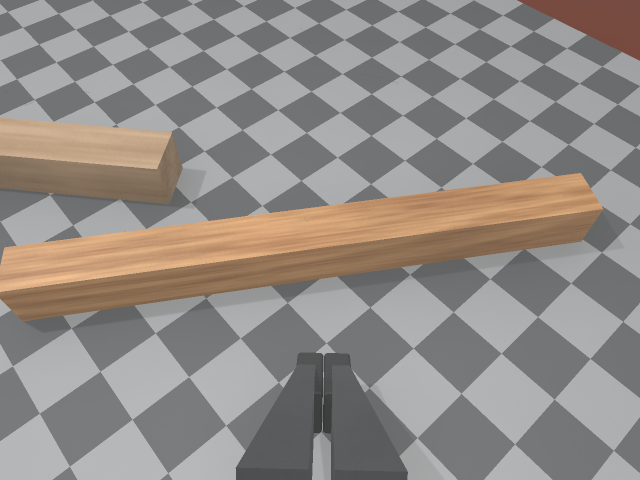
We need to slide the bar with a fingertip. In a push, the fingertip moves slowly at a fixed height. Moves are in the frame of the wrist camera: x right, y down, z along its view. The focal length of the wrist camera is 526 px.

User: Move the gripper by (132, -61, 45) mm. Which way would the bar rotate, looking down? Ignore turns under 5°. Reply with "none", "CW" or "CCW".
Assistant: none

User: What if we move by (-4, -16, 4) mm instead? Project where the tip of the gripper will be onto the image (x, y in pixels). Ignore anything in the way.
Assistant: (312, 321)
